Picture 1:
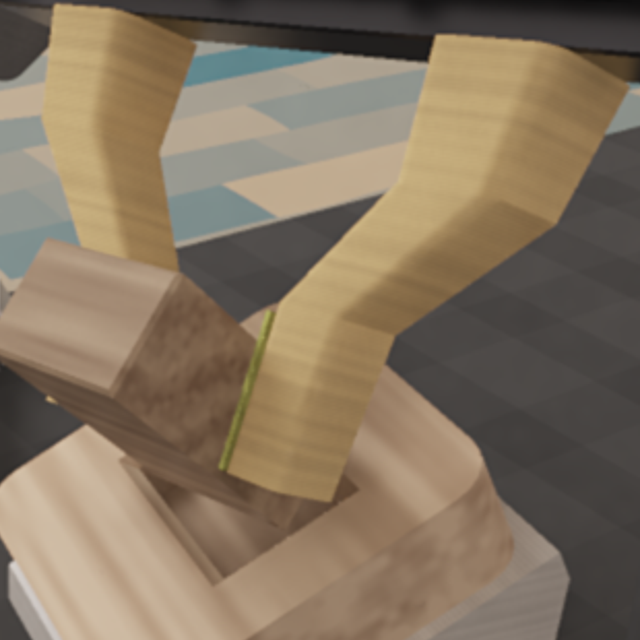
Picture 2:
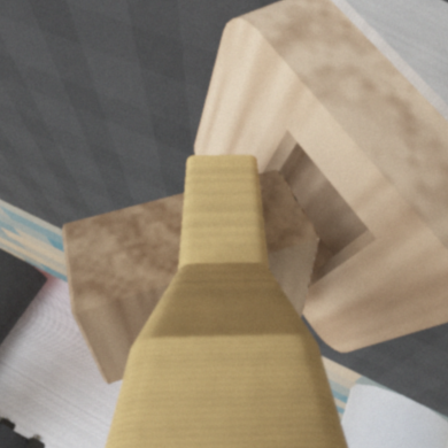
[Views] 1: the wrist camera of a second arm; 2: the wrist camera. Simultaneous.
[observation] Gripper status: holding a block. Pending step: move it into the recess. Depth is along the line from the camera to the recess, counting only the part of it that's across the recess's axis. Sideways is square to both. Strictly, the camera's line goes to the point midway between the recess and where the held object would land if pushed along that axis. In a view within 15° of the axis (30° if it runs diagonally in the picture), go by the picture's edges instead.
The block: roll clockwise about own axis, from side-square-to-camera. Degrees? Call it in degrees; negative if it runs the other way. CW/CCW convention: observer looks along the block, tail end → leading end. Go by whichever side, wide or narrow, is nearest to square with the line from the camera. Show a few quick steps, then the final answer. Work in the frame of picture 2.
Across its leading end, its midline runs from [276, 215] to [310, 277]
Square to the camera, that would run from [279, 206] to [305, 284]
So it's rolled about 32° counterclockwise
So: -32
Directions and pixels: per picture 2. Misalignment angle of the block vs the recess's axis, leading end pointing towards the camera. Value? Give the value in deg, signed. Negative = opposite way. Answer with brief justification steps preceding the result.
If it were straight, the block would be seen about 64° from end-on
It's seen about 71° from end-on
Its tail end leans 71 - 64 = 7° away from the camera, so its leading end points towards the camera
So: 7
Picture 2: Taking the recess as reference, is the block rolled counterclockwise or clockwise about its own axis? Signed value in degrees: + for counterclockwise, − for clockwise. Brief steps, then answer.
Across its leading end, its midline runs from [276, 215] to [310, 277]
Matched to the recess, that would run from [277, 208] to [307, 283]
So it's rolled about 20° counterclockwise
So: 20
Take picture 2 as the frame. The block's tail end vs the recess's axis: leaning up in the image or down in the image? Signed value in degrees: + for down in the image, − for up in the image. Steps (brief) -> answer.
Leading end at [292, 244]
30 mm back along its center line: [139, 291]
If it were straight, that would be at [159, 336]
The difference has a component of 48.9 px up in the image
At about 5.9 px/mm, that's 48.9 / 5.9 = 8.3 mm
Its tail end leans asin(8.3 / 30) = 16° that way, so its leading end points down in the image
So: -16
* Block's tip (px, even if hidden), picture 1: [248, 450]
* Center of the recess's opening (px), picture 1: [231, 474]
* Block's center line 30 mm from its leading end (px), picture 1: [122, 348]
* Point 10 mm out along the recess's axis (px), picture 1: [205, 426]
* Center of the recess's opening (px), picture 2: [298, 217]
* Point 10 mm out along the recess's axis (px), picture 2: [259, 243]
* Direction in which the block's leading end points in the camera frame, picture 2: [0.94, -0.23, 0.25]
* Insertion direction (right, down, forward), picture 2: [0.80, -0.43, 0.43]
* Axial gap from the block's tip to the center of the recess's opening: 3.7 mm
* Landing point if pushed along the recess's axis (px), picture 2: [306, 235]
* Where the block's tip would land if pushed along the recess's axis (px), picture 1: [257, 468]
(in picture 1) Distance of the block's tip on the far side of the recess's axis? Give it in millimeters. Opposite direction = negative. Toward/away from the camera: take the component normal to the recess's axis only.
-1.3
